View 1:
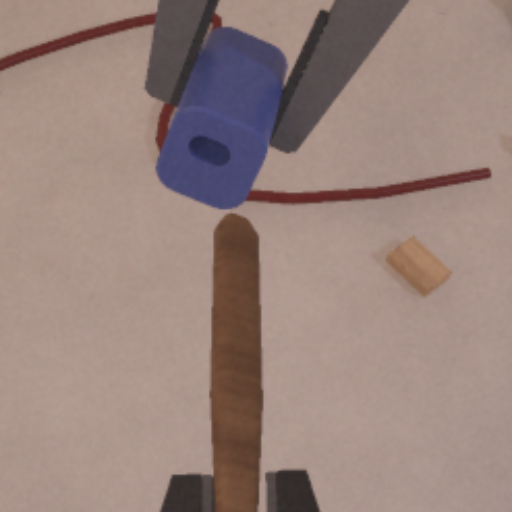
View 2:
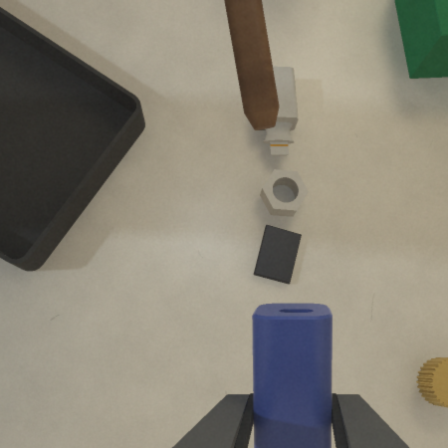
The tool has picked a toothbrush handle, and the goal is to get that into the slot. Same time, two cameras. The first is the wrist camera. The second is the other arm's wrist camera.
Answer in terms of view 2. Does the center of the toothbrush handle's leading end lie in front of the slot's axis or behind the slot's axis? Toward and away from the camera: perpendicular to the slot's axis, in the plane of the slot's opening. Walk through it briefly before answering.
View 2: leading end at (264, 127), slot at (296, 310)
View 1: leading end at (236, 221), slot at (209, 151)
Let g be the gap along the axis, d the offset away from view 2's camera, and s the offset to the right in view 2
s ≈ -7.8 mm
In view 2 it looks 42.3 mm out along the axis: 0.99 g + 0.17 d = 42.3
In view 1 it looks 10.2 mm out along the axis: 0.56 g + 0.83 d - 0.03 s = 10.2
Solving: g = 46.0 mm, d = -19.0 mm
So: in front
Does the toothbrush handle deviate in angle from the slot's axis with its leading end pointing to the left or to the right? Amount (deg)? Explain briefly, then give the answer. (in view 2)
Leading end at (264, 127)
20 mm back along its center line: (249, 36)
If it were straight, that would be at (263, 35)
The difference has a component of 14.7 px to the left
At about 4.45 px/mm, that's 14.7 / 4.45 = 3.3 mm
Its tail end leans asin(3.3 / 20) = 9° that way, so its leading end points to the right
So: right, 9°
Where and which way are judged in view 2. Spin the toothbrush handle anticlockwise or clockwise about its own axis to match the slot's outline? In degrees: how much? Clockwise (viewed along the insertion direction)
anticlockwise, 4°
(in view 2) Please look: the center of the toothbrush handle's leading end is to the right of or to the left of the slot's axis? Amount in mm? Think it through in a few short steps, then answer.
Leading end at (264, 127), slot at (296, 310)
Gap along the axis ≈ 46.0 mm
Pushed straight in, it lands at (266, 323)
Its miss has a component of 29.6 px to the left
Scale that way ≈ 3.79 px/mm
Offset = 29.6 / 3.79 = 7.8 mm
So: left, 7.8 mm
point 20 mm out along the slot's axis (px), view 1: (192, 201)
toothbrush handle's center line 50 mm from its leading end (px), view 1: (236, 441)
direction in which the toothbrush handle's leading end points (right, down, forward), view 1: [-0.03, -0.71, 0.70]
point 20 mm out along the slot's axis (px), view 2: (296, 239)
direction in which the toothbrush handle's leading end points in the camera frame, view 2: [0.17, 0.98, 0.14]
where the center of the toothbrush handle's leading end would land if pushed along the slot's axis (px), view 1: (269, 95)
